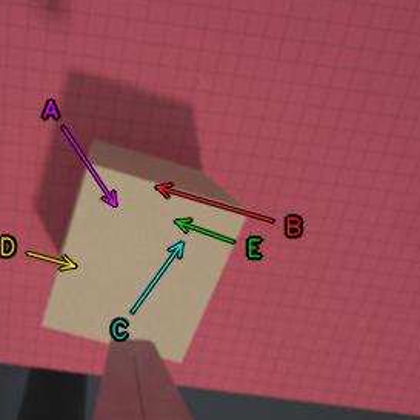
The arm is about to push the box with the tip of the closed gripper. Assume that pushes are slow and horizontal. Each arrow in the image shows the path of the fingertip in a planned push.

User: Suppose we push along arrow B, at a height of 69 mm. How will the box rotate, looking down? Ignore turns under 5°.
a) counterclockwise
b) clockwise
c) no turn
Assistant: a

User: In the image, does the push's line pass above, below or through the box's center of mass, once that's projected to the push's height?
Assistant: Above it

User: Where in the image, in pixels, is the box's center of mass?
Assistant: (132, 238)
